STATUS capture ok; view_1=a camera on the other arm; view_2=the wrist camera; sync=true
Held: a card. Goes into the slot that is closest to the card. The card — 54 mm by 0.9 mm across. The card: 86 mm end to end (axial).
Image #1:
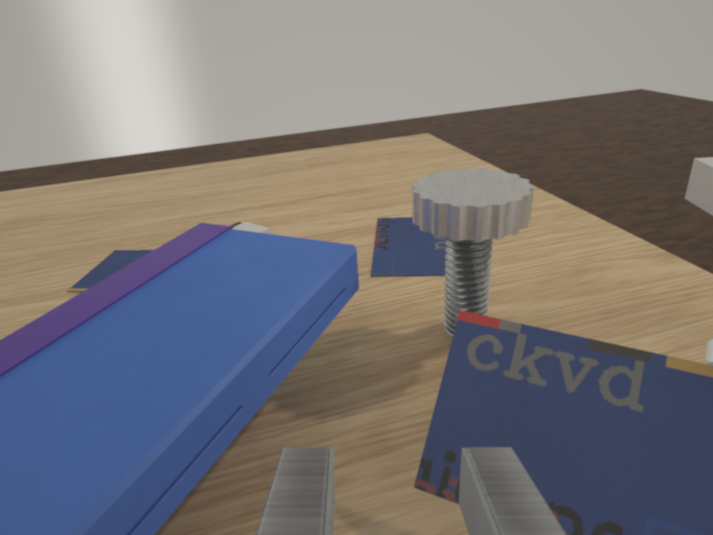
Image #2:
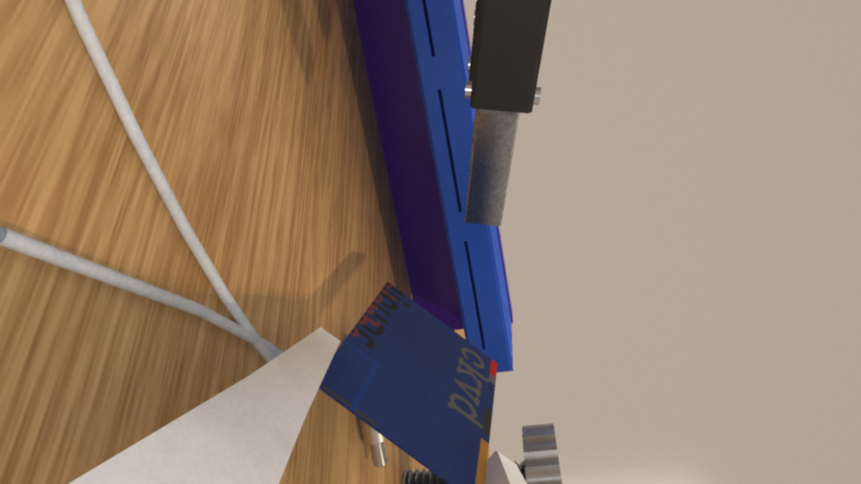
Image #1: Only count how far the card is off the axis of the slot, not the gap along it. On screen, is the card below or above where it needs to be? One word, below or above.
below
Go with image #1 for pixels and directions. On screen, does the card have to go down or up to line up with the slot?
Up
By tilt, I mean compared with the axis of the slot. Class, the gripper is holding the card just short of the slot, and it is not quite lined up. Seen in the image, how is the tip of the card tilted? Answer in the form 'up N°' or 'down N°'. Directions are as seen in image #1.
up 3°
